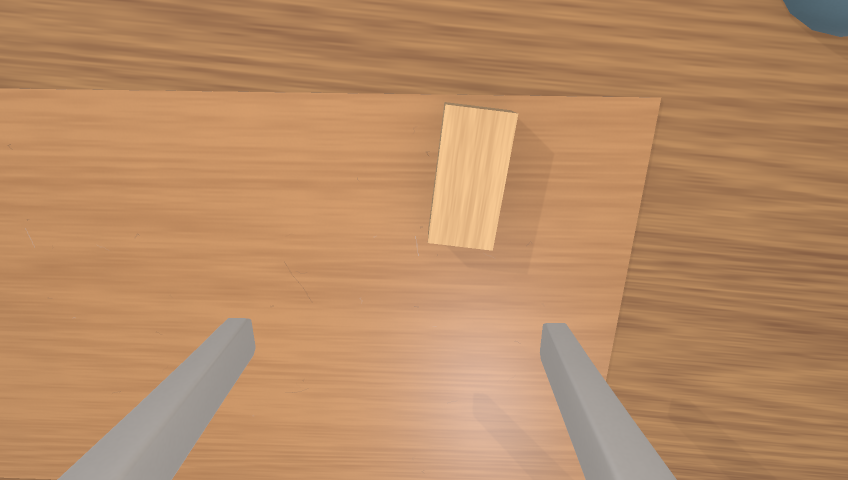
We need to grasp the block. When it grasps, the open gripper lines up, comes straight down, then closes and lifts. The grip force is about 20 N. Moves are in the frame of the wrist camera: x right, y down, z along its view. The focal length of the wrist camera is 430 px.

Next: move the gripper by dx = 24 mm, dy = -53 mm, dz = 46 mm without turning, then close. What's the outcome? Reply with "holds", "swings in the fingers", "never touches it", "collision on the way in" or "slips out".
holds

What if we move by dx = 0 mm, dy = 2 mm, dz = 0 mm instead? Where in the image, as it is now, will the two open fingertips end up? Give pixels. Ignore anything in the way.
(253, 342) and (541, 347)

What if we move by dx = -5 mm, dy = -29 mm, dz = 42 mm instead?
(285, 231) and (497, 233)

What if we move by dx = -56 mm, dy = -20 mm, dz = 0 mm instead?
(50, 260) and (334, 263)

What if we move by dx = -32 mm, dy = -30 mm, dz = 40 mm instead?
(209, 228) and (423, 230)
